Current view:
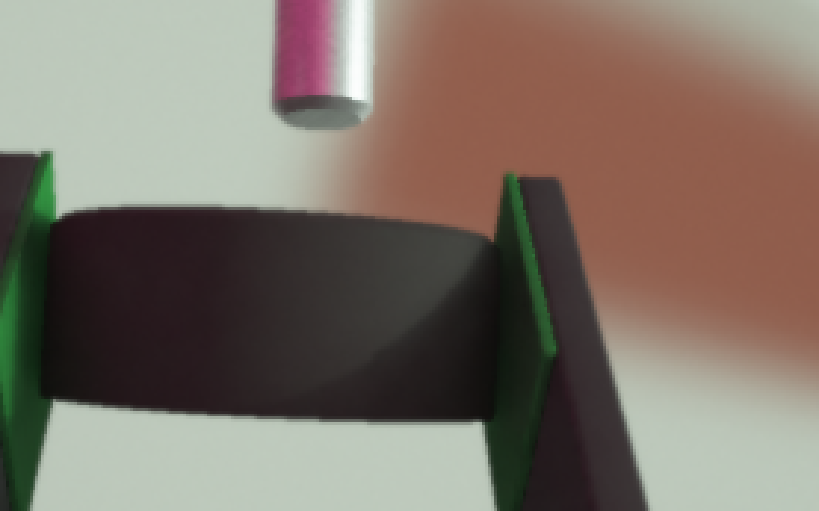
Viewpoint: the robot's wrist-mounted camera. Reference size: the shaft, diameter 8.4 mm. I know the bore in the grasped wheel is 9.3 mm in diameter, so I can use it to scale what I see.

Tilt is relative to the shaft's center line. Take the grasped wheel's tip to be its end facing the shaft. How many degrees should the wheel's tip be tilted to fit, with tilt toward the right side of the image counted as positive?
-2.0°
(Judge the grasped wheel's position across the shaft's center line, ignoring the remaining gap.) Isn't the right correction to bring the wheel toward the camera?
Yes
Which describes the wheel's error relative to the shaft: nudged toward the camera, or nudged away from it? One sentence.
It's nudged away from the camera.
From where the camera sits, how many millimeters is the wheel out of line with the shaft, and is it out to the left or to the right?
3.6 mm, to the left
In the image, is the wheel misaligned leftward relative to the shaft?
Yes
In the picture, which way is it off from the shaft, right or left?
left
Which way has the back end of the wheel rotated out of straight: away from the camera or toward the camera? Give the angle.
Away from the camera, 5.2°
